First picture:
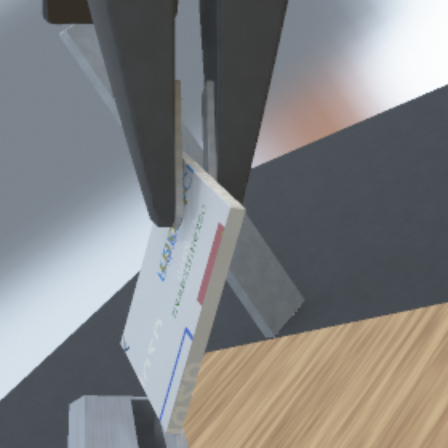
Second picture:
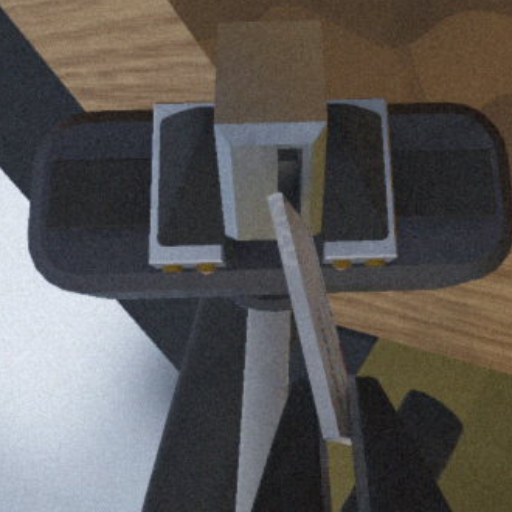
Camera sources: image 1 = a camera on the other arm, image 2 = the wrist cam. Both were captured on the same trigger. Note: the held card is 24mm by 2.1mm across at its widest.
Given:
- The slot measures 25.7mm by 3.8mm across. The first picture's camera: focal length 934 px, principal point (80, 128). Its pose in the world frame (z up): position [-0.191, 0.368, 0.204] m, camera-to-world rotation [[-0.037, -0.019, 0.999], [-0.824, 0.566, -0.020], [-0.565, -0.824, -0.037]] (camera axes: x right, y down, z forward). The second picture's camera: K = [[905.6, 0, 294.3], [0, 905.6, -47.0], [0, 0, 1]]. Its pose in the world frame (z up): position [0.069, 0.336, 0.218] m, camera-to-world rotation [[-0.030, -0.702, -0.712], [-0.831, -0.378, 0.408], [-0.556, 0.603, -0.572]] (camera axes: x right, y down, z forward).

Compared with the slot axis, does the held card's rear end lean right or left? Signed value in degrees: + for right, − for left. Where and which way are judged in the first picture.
13
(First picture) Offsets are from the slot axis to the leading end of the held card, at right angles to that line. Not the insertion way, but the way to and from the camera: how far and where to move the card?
2.6 mm closer to the camera
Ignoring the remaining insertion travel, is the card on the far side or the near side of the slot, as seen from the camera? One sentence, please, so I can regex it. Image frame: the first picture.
It is on the far side.
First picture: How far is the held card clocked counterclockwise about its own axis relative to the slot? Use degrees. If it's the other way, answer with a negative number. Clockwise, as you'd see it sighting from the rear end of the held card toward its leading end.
13
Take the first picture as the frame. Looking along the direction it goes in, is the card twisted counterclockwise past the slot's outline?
Yes.
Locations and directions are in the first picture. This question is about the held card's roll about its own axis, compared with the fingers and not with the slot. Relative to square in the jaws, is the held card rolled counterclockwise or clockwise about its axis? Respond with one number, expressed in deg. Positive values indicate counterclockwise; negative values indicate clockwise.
12
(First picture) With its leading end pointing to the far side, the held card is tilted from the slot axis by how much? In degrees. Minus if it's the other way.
9
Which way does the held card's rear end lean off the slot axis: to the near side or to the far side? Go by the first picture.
Near side
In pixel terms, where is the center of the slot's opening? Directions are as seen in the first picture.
(149, 430)
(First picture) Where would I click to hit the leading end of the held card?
(147, 386)
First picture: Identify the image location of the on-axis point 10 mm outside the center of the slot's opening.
(150, 359)
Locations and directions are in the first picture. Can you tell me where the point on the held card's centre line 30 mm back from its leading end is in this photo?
(202, 190)
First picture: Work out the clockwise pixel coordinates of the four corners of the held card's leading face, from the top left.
(120, 344), (133, 346), (180, 435), (165, 434)
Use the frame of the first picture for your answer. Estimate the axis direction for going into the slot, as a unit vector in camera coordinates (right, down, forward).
[-0.02, 1.00, 0.05]
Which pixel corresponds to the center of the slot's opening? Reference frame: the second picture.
(289, 190)
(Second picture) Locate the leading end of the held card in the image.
(290, 213)
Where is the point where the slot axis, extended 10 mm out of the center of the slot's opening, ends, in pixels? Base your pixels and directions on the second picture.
(291, 249)
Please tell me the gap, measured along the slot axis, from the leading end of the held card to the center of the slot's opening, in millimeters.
5.4 mm
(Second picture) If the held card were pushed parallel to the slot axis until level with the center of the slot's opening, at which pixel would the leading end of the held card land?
(289, 182)
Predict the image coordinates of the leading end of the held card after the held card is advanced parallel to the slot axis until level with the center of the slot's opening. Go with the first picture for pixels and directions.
(146, 423)
